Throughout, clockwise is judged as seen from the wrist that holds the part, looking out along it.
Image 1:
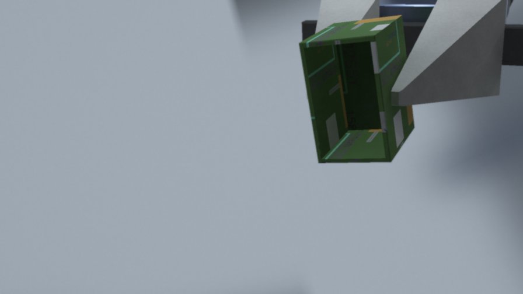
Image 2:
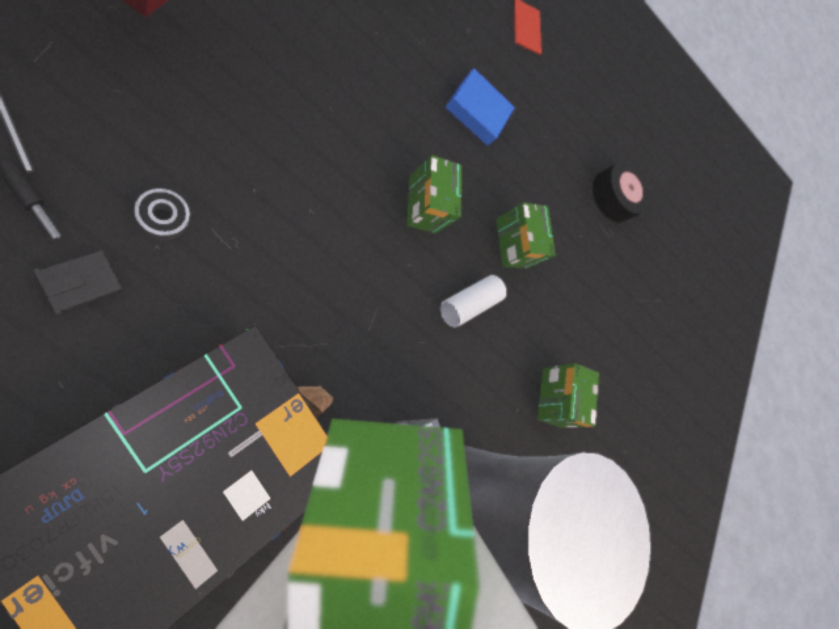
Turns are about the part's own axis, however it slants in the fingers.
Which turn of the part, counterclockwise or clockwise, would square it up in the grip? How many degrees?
counterclockwise, 8 degrees
